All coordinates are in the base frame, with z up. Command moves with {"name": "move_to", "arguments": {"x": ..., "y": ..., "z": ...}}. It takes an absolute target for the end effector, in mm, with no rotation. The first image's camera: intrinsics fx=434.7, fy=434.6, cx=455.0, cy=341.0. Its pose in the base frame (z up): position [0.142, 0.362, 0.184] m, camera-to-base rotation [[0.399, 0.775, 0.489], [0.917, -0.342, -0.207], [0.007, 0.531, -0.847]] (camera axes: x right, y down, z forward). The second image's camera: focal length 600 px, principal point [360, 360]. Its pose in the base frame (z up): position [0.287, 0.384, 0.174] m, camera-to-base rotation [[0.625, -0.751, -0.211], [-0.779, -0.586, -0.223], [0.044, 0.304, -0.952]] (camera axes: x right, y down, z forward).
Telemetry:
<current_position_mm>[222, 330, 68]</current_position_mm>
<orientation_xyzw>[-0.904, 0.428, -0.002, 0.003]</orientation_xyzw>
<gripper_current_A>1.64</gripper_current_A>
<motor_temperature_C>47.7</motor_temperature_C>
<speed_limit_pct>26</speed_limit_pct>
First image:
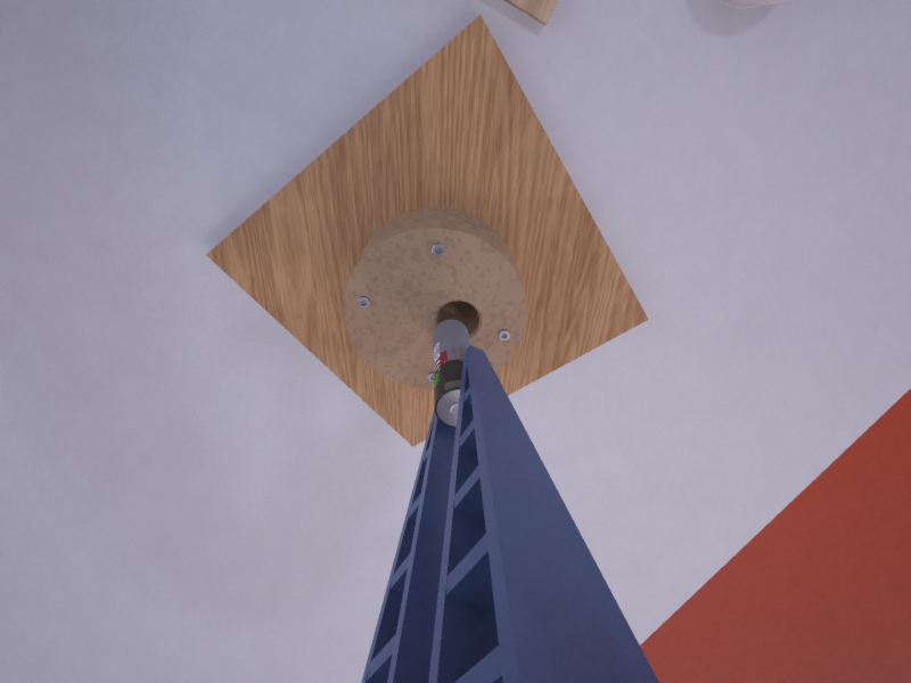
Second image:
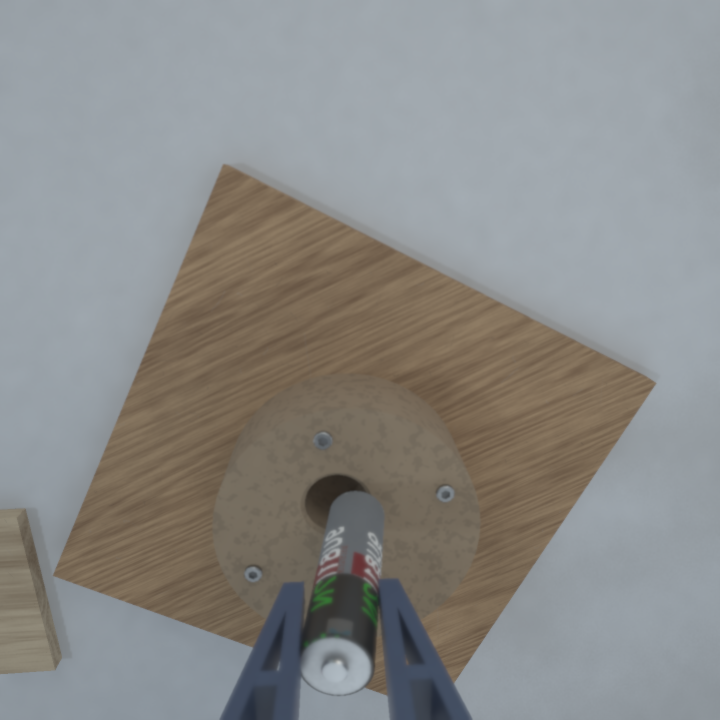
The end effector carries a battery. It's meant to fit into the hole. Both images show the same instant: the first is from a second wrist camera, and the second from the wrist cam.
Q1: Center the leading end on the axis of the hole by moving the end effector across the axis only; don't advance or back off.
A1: {"name": "move_to", "arguments": {"x": 219, "y": 334, "z": 68}}
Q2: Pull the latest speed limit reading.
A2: 26%
